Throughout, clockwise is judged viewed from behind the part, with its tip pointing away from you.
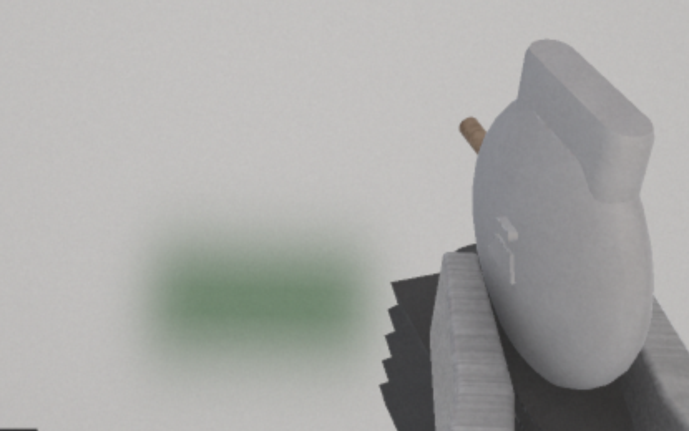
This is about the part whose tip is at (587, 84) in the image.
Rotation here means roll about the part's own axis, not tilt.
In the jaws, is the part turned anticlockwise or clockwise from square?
Clockwise
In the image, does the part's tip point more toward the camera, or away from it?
Toward
